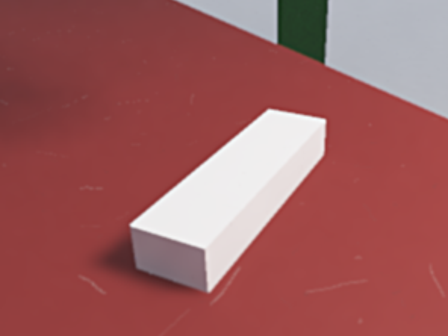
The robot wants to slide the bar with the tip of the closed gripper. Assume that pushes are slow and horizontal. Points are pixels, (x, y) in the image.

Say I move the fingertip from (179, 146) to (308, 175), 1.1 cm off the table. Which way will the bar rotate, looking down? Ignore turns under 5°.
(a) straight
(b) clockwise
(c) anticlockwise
b
